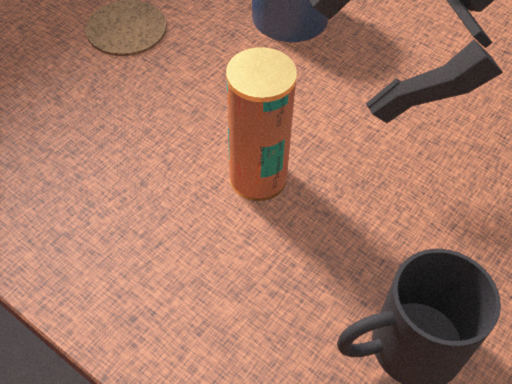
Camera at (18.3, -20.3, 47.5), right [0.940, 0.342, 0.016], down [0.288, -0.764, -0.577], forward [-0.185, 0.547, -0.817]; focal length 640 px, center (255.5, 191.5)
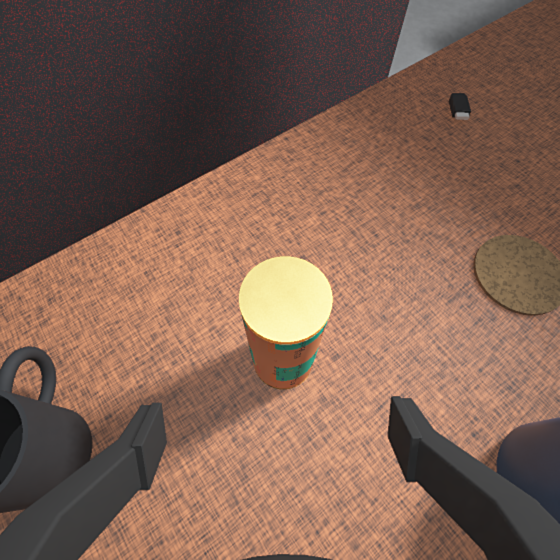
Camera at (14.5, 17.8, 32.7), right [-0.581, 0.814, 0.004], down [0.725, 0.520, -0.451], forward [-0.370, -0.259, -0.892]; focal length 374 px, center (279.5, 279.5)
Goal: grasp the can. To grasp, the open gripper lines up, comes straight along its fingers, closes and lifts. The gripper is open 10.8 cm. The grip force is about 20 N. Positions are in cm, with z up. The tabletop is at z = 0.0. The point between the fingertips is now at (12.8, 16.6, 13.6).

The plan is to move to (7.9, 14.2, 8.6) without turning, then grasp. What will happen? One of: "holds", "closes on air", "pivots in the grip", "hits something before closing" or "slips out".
holds

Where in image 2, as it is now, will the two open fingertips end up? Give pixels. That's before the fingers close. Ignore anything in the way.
(210, 345) and (372, 341)

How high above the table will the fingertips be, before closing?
8.6 cm
